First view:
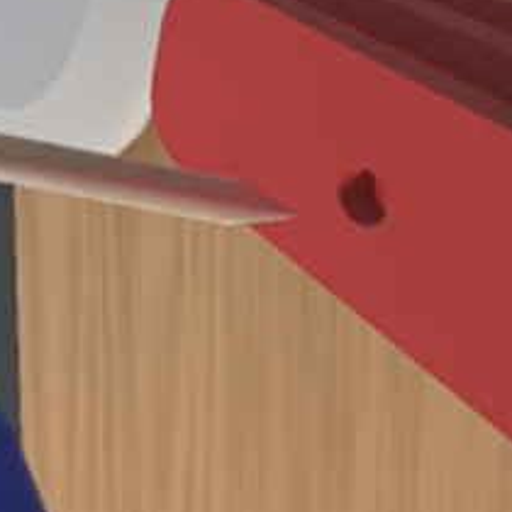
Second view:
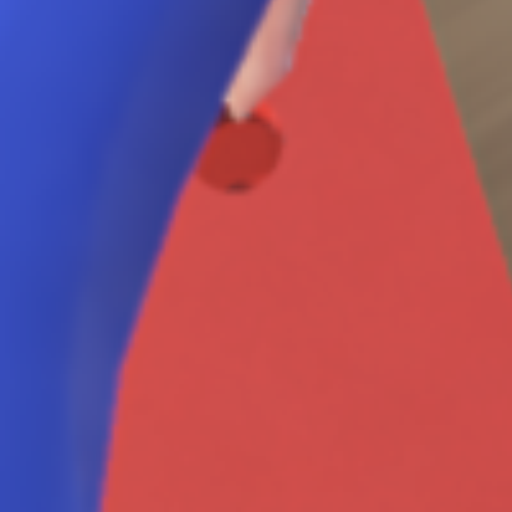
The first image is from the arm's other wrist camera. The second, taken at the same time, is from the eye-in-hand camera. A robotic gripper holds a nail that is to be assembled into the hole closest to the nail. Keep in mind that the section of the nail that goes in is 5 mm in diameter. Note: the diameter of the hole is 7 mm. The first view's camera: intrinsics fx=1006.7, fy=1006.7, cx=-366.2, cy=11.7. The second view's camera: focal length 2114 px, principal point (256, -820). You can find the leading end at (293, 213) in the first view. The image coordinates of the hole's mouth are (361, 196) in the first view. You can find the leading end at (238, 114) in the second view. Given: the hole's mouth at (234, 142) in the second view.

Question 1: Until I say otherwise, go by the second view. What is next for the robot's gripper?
Swing the nail's back end 16° to the left and 4° nearer to the camera, pivoting on its leading end. Move the nail 0.8 mm to the left and 2.8 mm further from the camera. Then guide it straight in.
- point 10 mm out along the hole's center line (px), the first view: (280, 205)
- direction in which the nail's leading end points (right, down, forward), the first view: [0.97, 0.20, 0.14]
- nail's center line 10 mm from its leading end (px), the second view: (260, 29)
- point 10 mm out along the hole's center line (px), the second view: (218, 83)
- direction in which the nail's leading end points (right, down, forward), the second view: [-0.14, 0.80, 0.58]
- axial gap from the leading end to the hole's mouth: 10.8 mm
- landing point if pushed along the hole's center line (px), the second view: (255, 178)
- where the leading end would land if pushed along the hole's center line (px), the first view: (383, 203)
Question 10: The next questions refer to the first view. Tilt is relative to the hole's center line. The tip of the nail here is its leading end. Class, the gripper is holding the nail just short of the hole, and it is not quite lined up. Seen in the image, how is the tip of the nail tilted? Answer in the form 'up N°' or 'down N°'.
down 15°
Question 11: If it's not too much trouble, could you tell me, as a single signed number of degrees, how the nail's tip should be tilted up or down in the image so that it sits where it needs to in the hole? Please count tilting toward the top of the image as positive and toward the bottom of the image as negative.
+15°
